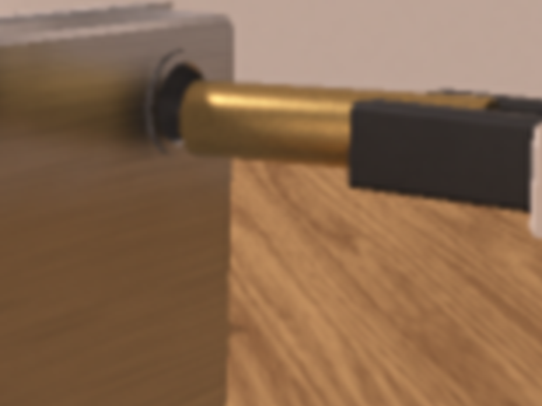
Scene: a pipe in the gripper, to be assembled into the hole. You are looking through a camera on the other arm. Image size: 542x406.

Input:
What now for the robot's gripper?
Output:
Tilt the pipe's rear end 2 degrees down in the image and 4 degrees closer to the camera, pivoting on its tip. Shift the pipe 2.3 mm up in the image and 0.5 mm farther from the camera. Then push it straight in.
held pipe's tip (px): (199, 118)
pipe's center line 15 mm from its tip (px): (275, 123)
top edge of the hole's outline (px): (187, 63)
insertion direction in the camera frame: [-0.84, -0.04, 0.54]
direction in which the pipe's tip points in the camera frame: [-0.88, -0.01, 0.47]
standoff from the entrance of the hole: 4.3 mm
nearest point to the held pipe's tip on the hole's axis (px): (202, 105)
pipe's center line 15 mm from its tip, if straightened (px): (271, 126)
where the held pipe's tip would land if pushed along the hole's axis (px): (179, 115)
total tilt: 5 degrees
